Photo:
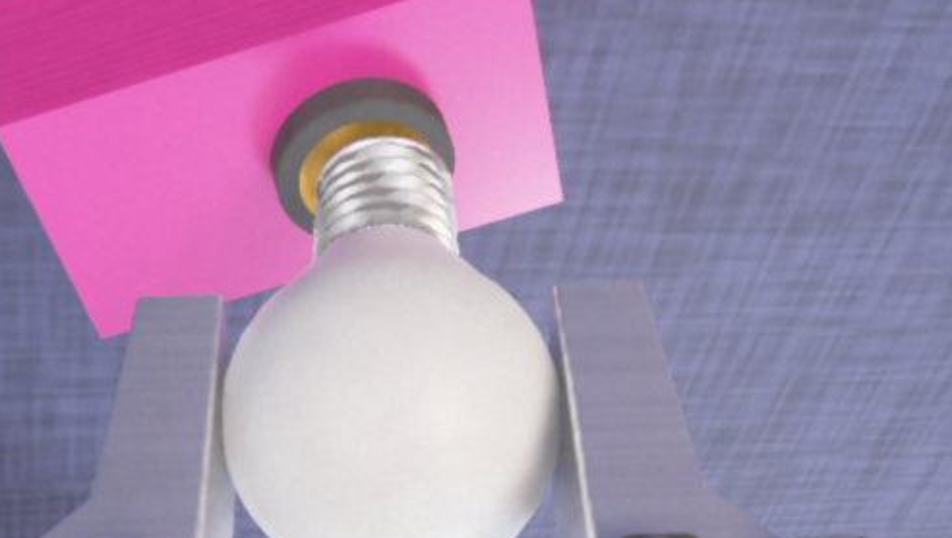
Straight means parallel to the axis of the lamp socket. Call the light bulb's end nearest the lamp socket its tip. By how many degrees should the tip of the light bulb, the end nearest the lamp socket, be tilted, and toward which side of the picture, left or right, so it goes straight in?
10° to the left
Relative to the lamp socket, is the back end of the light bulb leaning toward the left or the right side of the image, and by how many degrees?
Toward the left side, 10 degrees
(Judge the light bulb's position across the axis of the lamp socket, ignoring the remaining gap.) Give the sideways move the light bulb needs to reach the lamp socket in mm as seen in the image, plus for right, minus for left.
-2 mm
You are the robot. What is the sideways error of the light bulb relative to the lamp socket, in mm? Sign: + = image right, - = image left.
+2 mm
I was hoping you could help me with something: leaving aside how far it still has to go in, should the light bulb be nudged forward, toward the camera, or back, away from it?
back
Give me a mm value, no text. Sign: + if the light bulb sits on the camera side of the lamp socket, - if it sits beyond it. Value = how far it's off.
6
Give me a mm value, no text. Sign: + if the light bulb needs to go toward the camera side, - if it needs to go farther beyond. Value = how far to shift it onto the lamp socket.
-6
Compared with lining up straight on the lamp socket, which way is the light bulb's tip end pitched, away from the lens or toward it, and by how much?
Away from the lens, 3°
